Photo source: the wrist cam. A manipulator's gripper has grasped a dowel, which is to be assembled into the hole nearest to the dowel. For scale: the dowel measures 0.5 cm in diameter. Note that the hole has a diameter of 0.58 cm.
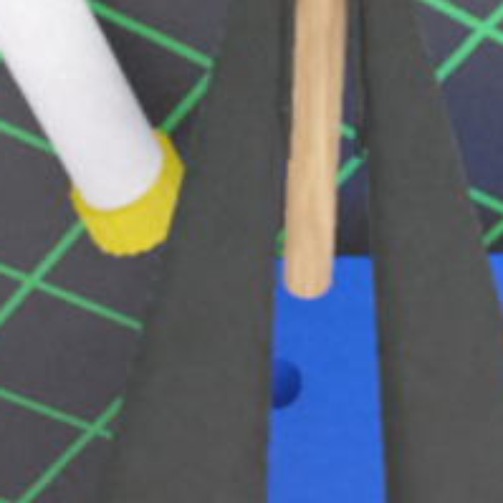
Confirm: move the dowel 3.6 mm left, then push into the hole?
No. Swing the dowel's tail end 3° left and 7° closer to the camera, pivoting on its tip. Then make that move, and slide it straight in.
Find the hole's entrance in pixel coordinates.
(276, 383)
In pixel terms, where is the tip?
(307, 280)
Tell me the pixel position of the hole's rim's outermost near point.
(276, 409)
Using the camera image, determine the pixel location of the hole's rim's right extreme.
(302, 382)
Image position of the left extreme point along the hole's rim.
(249, 385)
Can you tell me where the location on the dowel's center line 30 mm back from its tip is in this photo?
(319, 36)
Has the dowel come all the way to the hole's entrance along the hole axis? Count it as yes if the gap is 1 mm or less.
No
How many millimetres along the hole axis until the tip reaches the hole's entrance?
16.7 mm
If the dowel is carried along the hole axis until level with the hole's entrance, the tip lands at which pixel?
(308, 382)
